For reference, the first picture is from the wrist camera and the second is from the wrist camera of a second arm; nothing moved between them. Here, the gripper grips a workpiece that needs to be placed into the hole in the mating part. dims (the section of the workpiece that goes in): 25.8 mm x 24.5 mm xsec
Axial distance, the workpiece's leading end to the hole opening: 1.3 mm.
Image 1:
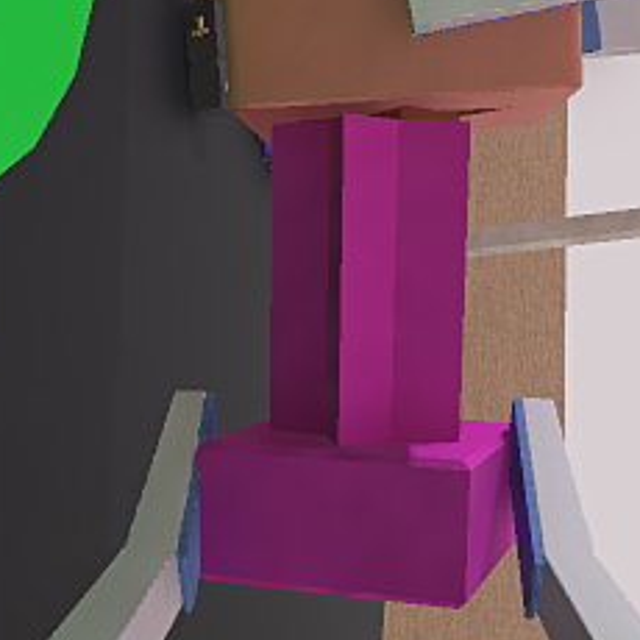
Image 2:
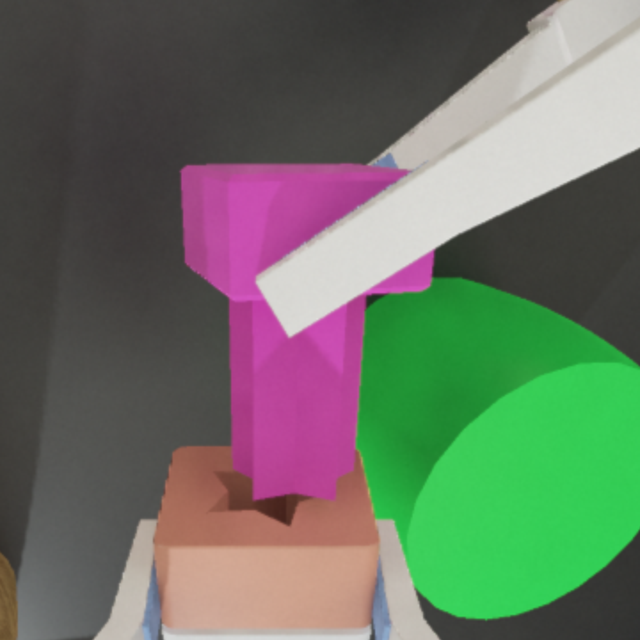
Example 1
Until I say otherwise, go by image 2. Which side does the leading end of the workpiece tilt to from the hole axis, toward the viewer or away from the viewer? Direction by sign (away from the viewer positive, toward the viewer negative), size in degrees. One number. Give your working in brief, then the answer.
If it were straight, the workpiece would be seen about 61° from end-on
It's seen about 66° from end-on
Its tail end leans 66 - 61 = 5° away from the viewer, so its leading end points toward the viewer
So: -5

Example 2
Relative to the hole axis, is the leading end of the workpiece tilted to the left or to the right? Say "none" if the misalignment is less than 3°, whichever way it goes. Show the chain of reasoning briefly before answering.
Leading end at (293, 477)
50 mm back along its center line: (300, 213)
If it were straight, that would be at (299, 217)
The difference has a component of 0.9 px to the right
At about 5.84 px/mm, that's 0.9 / 5.84 = 0.2 mm
Its tail end leans asin(0.2 / 50) = 0° that way
So: none

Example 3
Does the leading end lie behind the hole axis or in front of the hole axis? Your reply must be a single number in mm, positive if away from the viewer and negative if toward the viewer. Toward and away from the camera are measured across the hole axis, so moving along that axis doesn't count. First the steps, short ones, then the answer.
Image 2: leading end at (293, 477), hole at (266, 490)
Image 1: leading end at (378, 126), hole at (402, 118)
Let g be the gap along the axis, d the offset away from image 2's camera, and s the offset to the right in image 2
s ≈ 5.5 mm
In image 2 it looks 2.7 mm out along the axis: 0.87 g + 0.5 d - 0.01 s = 2.7
In image 1 it looks -3.1 mm across the axis (right is positive): -1.0 d + 0.05 s = -3.1
Solving: g = 1.2 mm, d = 3.4 mm
So: 3.4

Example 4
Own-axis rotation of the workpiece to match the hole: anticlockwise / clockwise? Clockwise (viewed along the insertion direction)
Clockwise

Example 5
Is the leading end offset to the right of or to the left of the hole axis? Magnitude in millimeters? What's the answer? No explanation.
Right, 5.5 mm

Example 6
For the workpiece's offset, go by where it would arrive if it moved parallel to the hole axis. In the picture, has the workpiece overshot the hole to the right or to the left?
It has overshot to the right.

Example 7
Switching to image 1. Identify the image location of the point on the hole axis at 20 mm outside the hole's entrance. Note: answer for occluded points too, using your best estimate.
(411, 272)

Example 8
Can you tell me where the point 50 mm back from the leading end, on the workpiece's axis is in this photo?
(369, 510)

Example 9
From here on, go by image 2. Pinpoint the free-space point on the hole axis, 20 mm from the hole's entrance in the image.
(266, 399)

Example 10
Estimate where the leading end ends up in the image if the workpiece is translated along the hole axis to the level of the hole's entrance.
(293, 482)

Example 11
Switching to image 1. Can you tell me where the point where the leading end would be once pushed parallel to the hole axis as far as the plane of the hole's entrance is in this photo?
(378, 115)

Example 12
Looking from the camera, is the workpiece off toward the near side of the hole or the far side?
Near side

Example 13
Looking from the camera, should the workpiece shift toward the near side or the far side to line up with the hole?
Far side

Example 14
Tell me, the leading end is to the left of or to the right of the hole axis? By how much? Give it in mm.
Left, 3.1 mm

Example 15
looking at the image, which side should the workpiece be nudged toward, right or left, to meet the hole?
right
